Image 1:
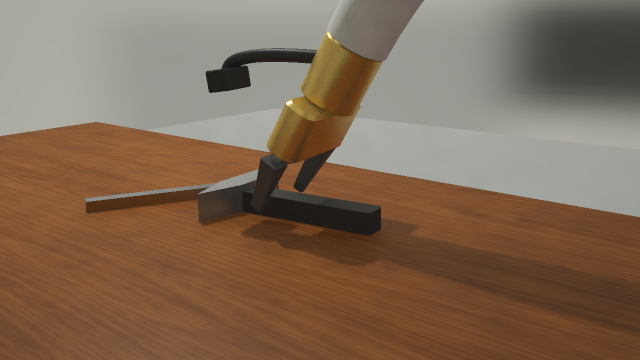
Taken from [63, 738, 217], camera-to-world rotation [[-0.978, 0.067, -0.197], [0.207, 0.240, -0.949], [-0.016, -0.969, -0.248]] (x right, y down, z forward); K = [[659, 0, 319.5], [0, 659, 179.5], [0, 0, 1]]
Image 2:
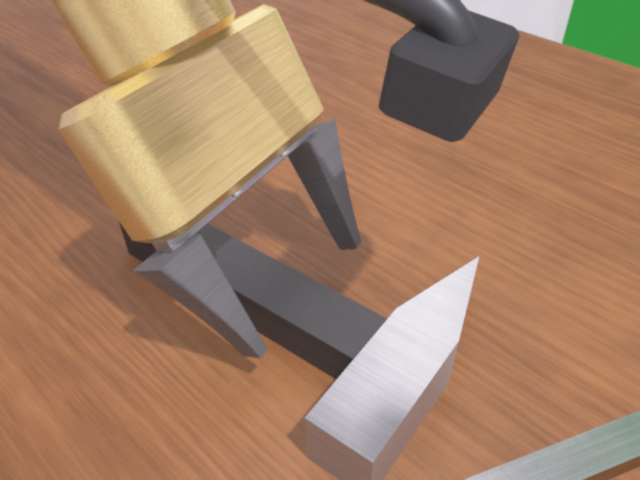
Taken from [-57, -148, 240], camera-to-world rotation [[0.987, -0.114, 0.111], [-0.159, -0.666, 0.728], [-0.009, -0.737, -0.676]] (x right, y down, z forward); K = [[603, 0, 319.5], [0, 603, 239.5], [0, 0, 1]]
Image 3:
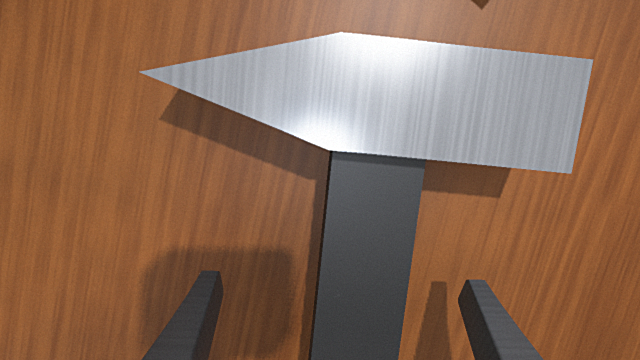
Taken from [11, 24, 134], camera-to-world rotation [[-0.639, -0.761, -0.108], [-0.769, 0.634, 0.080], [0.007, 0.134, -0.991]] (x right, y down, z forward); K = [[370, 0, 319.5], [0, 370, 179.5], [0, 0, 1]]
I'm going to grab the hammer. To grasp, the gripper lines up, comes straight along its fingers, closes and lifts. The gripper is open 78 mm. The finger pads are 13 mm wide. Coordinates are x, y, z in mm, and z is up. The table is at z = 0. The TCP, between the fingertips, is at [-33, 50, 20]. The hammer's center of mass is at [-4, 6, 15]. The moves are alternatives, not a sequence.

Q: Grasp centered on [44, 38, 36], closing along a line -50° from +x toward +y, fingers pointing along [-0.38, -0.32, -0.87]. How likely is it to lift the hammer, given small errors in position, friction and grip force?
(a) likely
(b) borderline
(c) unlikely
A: c

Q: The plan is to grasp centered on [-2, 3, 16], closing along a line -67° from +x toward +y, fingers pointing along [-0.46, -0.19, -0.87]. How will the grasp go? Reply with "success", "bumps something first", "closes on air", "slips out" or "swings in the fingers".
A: bumps something first
